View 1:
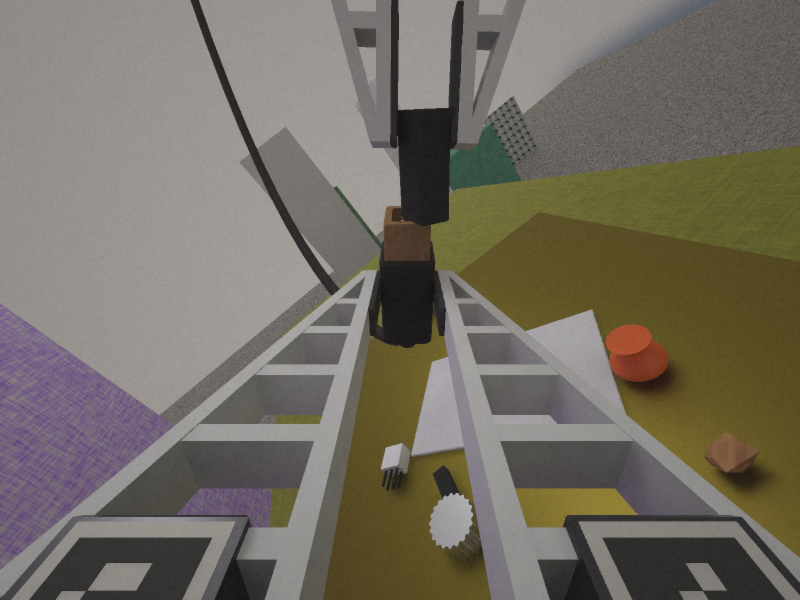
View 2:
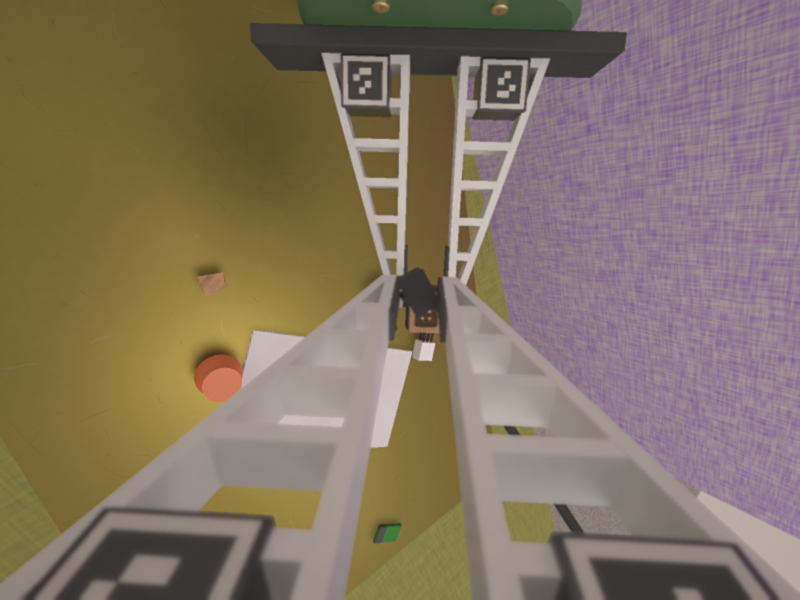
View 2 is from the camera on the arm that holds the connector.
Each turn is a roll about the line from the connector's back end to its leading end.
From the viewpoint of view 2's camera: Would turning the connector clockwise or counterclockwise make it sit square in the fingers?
clockwise
